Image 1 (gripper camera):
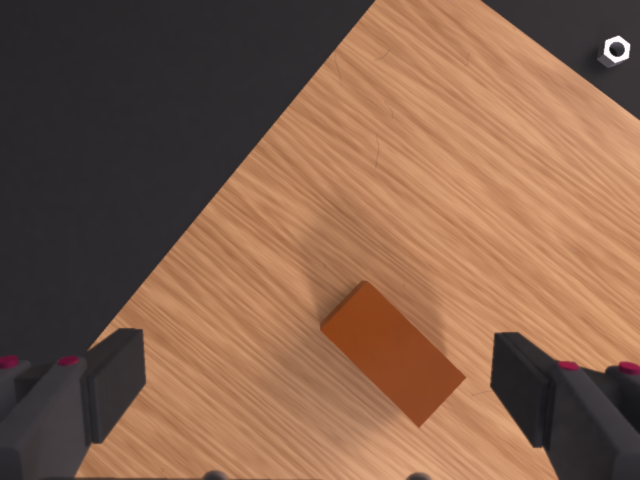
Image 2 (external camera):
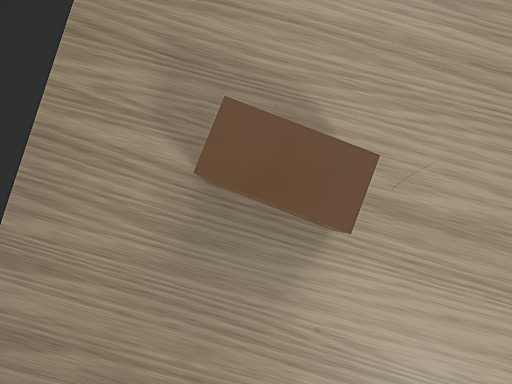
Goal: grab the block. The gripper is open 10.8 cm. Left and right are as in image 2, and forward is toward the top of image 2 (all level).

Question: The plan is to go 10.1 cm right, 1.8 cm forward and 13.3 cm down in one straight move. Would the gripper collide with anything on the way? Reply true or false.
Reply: true
